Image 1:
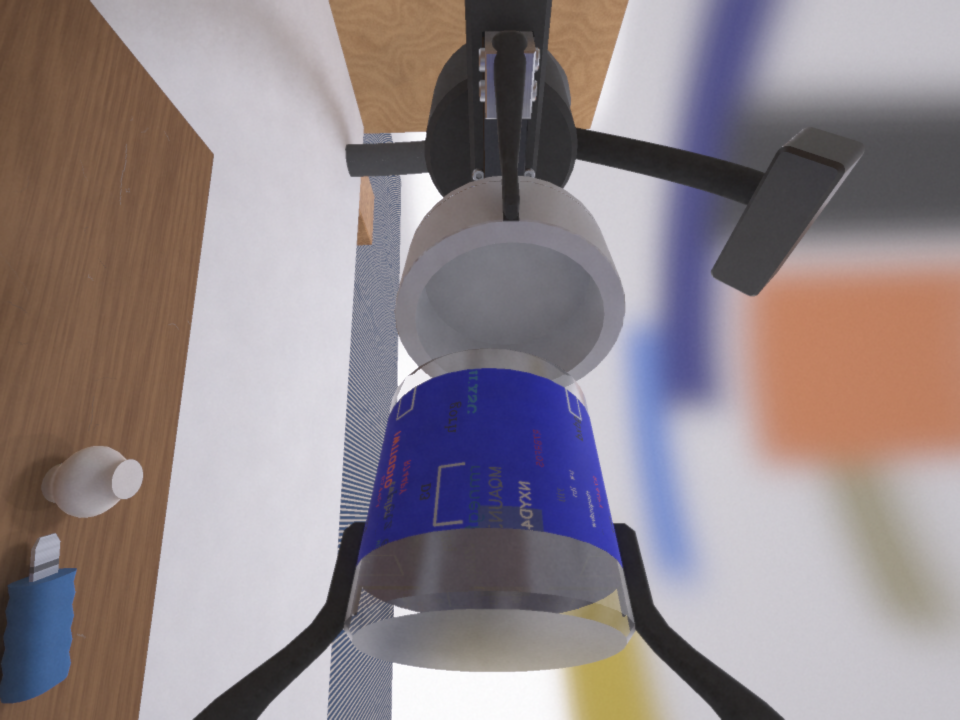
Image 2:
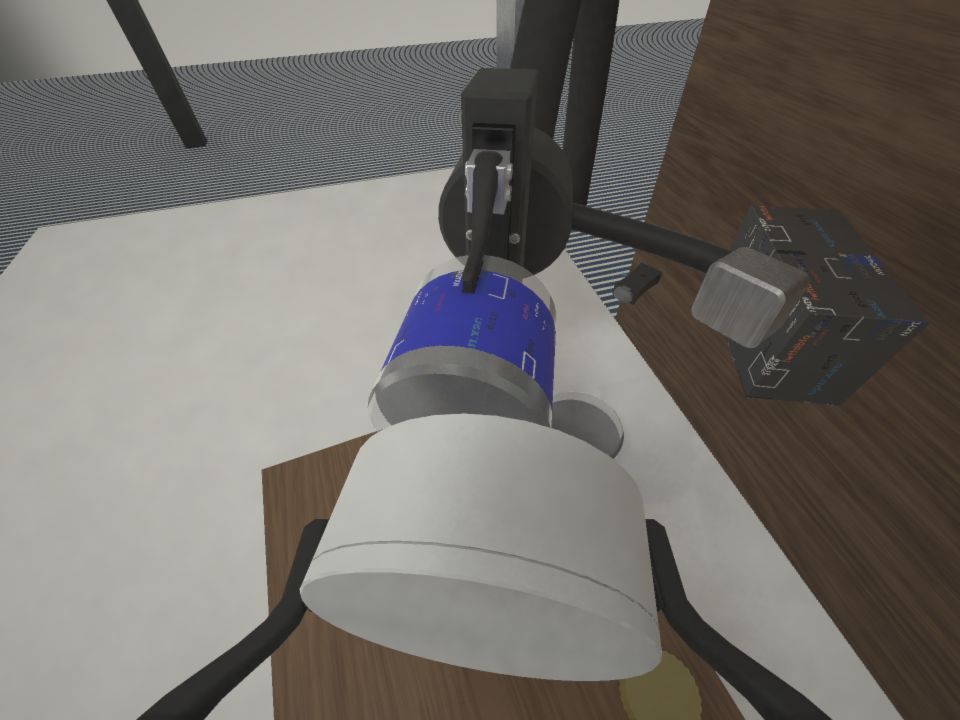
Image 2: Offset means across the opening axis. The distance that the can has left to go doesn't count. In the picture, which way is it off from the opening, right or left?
left

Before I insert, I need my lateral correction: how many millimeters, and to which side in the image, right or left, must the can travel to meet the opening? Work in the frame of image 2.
14 mm, right

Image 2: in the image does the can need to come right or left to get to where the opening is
right

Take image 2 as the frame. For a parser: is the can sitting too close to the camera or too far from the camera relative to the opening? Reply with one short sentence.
It is too far from the camera.
